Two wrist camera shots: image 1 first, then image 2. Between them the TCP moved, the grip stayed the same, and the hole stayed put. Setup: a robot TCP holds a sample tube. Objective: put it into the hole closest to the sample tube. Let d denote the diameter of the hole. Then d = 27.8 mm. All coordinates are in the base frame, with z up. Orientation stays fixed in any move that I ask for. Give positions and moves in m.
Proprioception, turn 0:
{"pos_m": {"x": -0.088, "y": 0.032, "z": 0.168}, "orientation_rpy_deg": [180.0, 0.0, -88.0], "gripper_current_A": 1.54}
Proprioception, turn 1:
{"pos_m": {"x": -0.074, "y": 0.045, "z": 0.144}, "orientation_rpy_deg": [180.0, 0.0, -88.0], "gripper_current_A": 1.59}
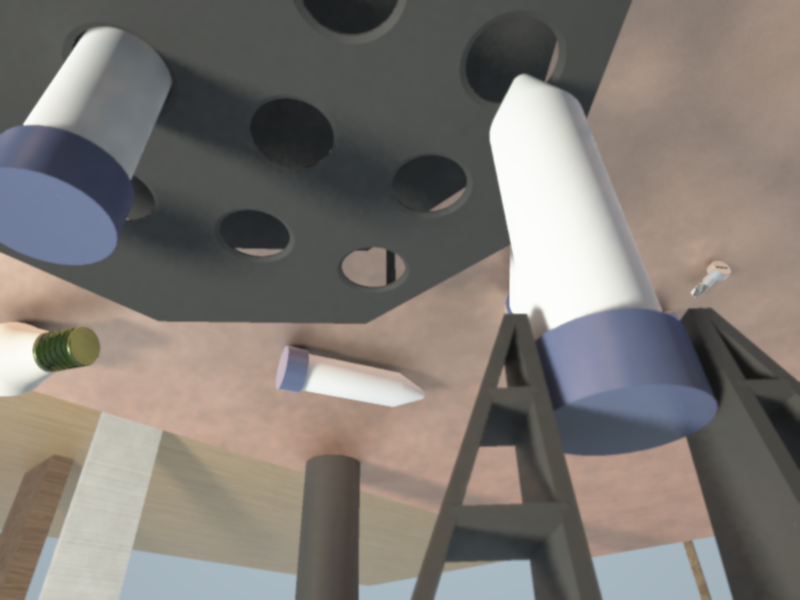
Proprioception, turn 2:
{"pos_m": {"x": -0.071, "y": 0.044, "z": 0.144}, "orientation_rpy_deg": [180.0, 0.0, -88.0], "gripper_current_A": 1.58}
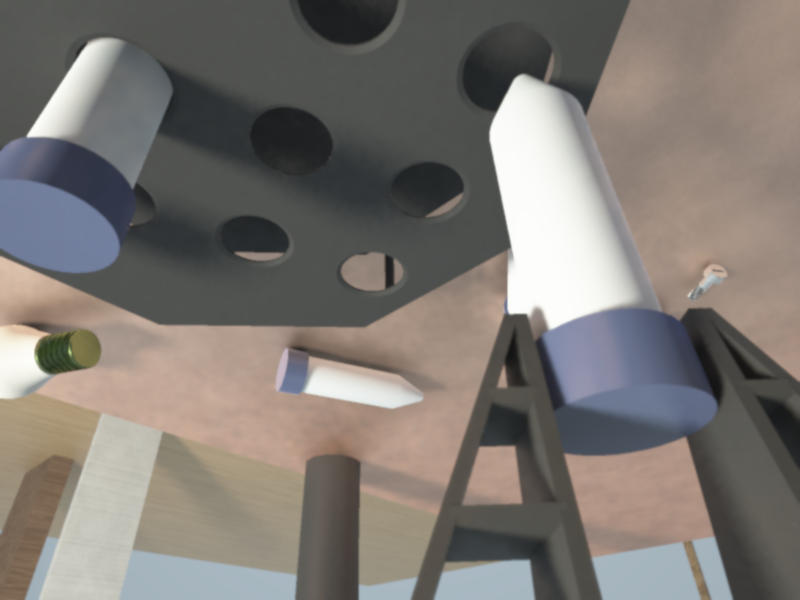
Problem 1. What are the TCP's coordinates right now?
{"x": -0.071, "y": 0.044, "z": 0.144}
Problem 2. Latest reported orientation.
[180.0, 0.0, -88.0]
